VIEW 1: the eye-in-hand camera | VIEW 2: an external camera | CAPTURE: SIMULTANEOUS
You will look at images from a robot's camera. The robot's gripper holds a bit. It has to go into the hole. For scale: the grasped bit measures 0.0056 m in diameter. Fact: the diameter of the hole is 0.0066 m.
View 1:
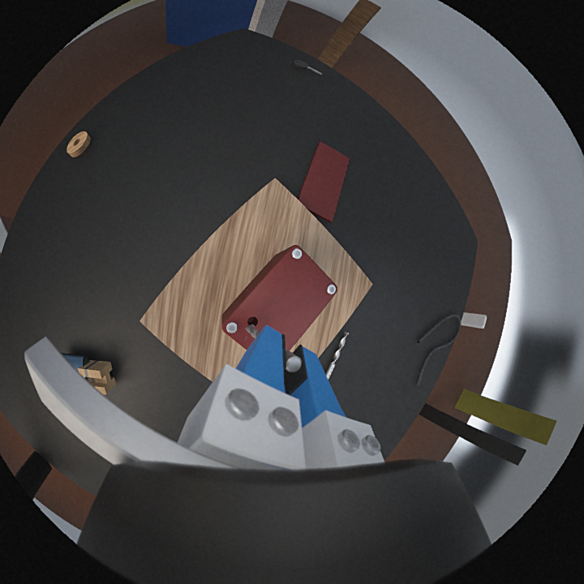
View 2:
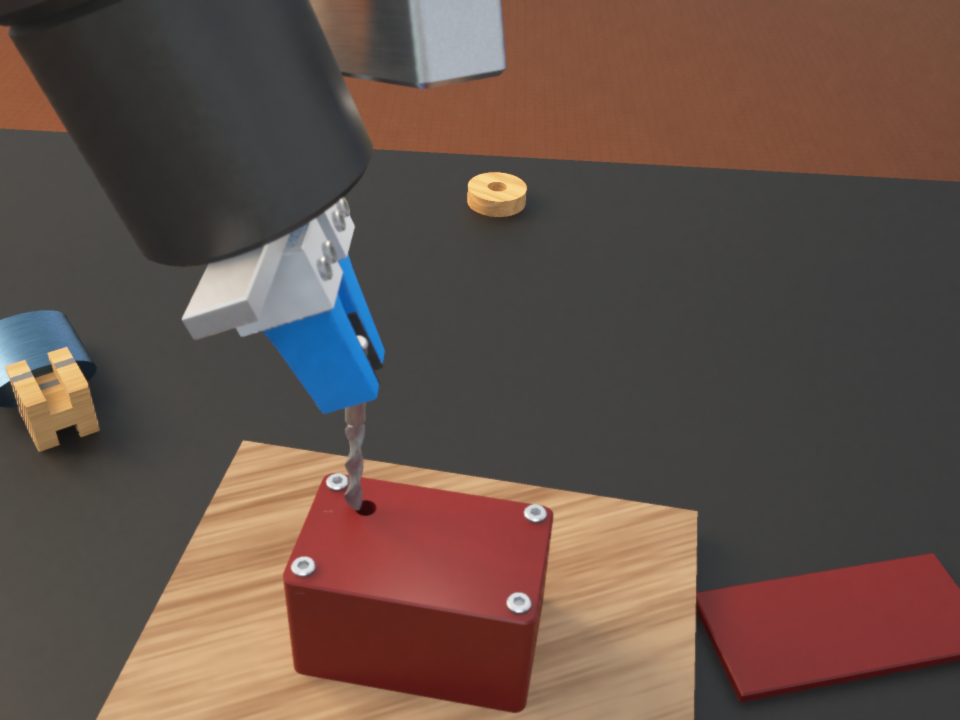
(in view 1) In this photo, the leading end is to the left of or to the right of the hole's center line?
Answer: Left
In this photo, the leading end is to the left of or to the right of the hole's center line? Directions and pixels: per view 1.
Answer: Left
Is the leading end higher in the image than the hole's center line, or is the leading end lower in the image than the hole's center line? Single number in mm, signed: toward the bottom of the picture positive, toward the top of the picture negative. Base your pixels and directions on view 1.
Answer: 3.2
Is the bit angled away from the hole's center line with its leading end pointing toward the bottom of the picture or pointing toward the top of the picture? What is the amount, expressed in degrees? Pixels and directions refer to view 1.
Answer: Down, 1°
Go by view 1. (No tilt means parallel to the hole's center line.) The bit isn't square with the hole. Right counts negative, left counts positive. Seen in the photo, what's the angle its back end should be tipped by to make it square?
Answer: 5°
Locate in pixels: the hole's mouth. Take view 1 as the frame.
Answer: (252, 321)
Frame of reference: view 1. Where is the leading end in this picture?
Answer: (249, 327)
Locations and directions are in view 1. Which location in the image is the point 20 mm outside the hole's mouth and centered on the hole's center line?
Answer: (258, 328)
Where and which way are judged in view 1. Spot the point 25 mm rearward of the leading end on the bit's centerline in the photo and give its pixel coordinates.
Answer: (260, 336)
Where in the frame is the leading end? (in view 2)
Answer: (353, 504)
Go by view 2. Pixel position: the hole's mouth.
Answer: (365, 508)
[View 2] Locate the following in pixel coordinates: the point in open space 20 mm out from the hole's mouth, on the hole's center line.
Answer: (363, 460)
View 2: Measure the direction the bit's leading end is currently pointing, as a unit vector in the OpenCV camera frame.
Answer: [-0.10, 0.74, 0.67]
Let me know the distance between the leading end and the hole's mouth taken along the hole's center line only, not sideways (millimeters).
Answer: 1.4 mm
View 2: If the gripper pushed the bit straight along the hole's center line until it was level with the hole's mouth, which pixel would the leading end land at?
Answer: (353, 507)
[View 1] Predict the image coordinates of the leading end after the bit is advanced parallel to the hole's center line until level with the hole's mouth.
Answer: (249, 326)
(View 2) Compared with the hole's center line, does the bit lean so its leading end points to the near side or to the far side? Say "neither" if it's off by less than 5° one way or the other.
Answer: neither
